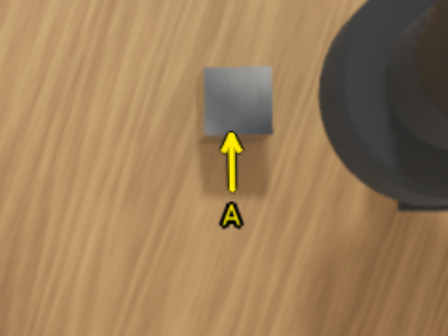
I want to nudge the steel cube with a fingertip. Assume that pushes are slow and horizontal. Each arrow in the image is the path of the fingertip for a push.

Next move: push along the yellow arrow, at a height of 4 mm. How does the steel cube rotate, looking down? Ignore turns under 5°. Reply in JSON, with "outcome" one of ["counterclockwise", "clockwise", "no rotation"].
{"outcome": "no rotation"}

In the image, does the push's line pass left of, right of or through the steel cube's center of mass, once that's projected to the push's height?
Through it

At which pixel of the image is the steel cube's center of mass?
(233, 106)

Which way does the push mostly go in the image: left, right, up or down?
up
